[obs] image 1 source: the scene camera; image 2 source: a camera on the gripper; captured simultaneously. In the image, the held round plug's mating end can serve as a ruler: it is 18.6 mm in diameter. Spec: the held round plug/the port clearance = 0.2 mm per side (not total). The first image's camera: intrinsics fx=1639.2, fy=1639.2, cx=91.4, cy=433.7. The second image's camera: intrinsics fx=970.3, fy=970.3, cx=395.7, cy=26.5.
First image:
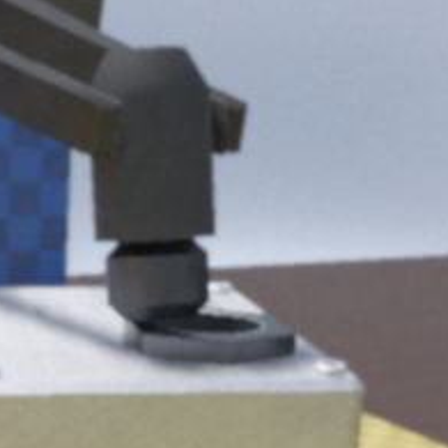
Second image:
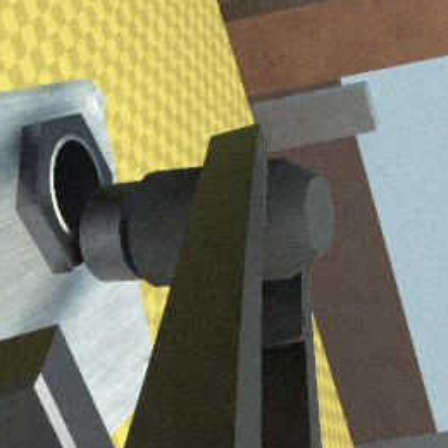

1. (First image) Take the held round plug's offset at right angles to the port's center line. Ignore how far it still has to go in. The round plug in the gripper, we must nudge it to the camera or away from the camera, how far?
Away from the camera, 3.2 mm.

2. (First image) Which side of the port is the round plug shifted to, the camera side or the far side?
The camera side, 3.2 mm.

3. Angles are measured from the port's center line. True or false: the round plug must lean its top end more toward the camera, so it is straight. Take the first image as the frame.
True

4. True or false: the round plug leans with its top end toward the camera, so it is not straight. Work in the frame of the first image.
False

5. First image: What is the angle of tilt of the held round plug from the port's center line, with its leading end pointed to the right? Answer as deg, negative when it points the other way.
6

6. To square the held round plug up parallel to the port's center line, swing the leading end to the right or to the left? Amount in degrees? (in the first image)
6° left
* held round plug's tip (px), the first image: (159, 317)
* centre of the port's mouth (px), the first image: (208, 323)
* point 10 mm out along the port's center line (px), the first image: (211, 268)
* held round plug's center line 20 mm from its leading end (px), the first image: (153, 205)
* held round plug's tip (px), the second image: (96, 233)
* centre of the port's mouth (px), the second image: (78, 188)
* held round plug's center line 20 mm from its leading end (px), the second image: (187, 226)
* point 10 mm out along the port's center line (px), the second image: (126, 178)
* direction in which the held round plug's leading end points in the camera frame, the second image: [-0.95, 0.13, 0.28]
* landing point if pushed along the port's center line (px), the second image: (90, 234)
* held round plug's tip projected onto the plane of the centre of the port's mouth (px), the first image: (159, 324)

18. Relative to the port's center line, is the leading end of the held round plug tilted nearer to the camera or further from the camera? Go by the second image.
further

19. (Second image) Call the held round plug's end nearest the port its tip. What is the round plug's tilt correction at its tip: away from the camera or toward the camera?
The tip needs 8° toward the camera.

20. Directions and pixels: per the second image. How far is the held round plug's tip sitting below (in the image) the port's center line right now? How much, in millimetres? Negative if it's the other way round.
9.2

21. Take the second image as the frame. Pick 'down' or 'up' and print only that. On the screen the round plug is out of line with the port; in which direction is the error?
down
